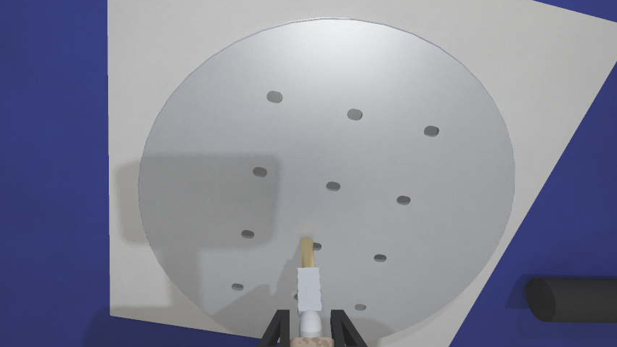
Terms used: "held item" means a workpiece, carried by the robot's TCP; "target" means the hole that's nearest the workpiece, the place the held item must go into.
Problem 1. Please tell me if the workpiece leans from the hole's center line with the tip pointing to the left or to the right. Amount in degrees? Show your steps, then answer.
Tip at (306, 240)
30 mm back along its center line: (309, 312)
If it were straight, that would be at (309, 298)
The difference has a component of 1.2 px to the left
At about 3.14 px/mm, that's 1.2 / 3.14 = 0.4 mm
Its rear end leans asin(0.4 / 30) = 1° that way, so its tip points to the right
Final answer: Right, 1°
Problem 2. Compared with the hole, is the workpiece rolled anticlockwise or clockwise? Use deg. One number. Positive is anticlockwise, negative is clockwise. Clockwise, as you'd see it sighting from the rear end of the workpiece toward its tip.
12
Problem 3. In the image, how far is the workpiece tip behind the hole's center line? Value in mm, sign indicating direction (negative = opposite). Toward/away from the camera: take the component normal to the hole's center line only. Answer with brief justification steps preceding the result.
Tip at (306, 240), hole at (315, 246)
Gap along the axis ≈ 0.6 mm
Pushed straight in, it lands at (306, 239)
Its miss has a component of 7.3 px toward the viewer
Scale that way ≈ 2.07 px/mm
Offset = 7.3 / 2.07 = 3.5 mm
Final answer: -3.5
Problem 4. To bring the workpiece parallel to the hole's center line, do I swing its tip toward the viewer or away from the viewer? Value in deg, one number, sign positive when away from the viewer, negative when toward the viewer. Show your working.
Tip at (306, 240)
30 mm back along its center line: (309, 312)
If it were straight, that would be at (309, 298)
The difference has a component of 16.7 px away from the viewer
At about 2.33 px/mm, that's 16.7 / 2.33 = 7.2 mm
Its rear end leans asin(7.2 / 30) = 14° that way, so its tip points toward the viewer
Final answer: 14
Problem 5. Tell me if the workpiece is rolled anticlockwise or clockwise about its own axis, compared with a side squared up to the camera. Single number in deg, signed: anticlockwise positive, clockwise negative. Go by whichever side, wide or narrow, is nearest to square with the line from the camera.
-3
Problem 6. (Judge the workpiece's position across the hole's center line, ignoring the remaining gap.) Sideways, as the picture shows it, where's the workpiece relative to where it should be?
Too far left
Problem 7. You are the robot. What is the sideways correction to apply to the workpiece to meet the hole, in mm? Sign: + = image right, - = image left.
+3.2 mm
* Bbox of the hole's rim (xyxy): [308, 242, 321, 250]
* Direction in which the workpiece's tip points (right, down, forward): [-0.01, -0.63, 0.78]
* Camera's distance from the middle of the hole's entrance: 14.0 cm
